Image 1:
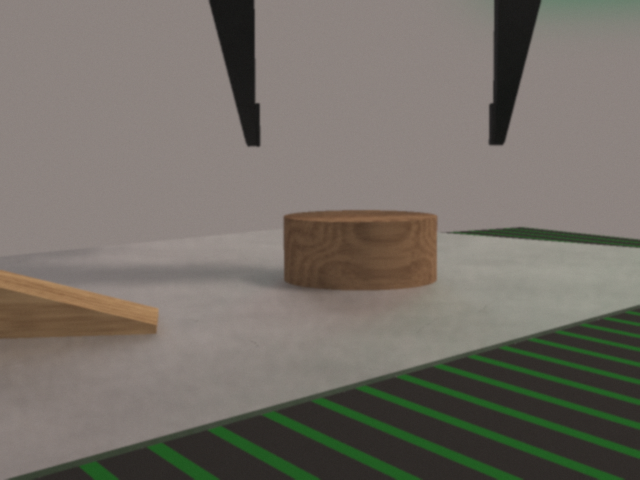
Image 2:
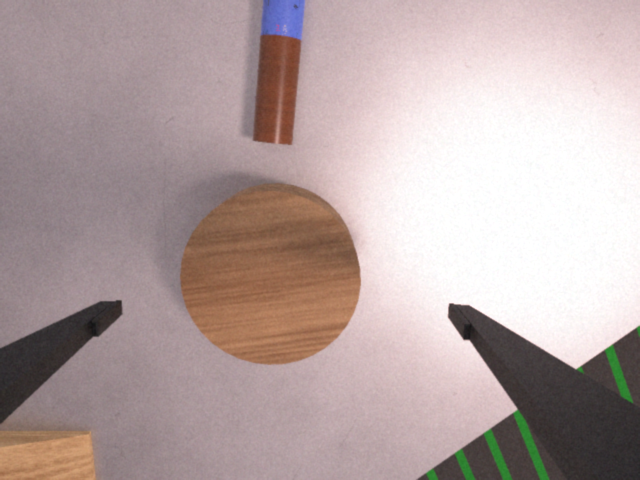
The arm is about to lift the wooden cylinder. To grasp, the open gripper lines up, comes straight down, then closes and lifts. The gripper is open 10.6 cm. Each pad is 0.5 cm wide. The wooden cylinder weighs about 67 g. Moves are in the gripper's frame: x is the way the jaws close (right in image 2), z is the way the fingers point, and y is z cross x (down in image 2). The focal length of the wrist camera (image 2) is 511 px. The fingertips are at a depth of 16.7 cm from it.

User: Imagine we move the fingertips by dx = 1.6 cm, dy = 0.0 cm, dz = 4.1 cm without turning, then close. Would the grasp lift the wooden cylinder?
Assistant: No

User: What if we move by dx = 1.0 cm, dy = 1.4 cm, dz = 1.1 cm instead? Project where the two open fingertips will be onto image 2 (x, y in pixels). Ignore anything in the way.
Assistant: (166, 334) and (466, 337)

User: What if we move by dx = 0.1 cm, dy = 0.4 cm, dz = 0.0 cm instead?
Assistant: (126, 319) and (449, 322)

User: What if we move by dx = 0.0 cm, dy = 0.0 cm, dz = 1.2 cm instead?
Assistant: (136, 294) and (438, 297)

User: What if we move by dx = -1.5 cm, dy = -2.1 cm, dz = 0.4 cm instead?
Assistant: (77, 239) and (402, 242)

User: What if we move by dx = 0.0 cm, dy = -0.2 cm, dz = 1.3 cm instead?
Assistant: (136, 287) and (438, 290)

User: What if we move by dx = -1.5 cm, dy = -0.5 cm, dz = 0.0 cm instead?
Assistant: (76, 292) and (403, 295)

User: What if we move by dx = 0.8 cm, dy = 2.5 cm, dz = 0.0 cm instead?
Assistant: (151, 377) and (466, 379)

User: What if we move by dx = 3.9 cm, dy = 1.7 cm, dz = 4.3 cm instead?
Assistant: (257, 311) and (512, 314)
